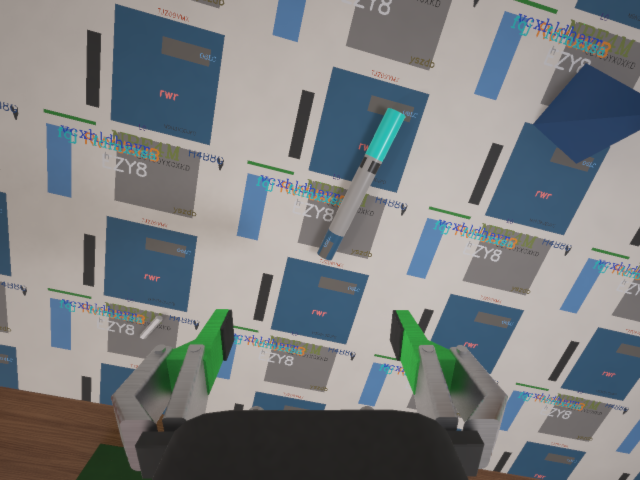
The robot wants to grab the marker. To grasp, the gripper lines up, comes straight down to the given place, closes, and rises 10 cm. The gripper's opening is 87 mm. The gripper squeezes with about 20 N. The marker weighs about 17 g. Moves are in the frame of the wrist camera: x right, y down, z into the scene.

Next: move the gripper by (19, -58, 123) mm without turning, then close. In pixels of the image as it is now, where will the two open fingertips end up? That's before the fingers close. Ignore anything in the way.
(289, 228) and (382, 229)

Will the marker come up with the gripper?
Yes

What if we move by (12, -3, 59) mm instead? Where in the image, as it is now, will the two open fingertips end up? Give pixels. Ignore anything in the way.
(271, 299) and (389, 299)

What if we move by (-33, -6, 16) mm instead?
(185, 307) and (329, 308)

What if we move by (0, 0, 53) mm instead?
(253, 305) and (375, 305)

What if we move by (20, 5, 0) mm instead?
(270, 333) and (427, 333)

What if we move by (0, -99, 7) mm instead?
(236, 148) and (388, 150)

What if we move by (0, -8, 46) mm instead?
(251, 296) and (376, 296)

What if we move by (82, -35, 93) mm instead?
(360, 254) and (463, 254)

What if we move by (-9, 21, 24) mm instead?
(230, 348) and (368, 349)
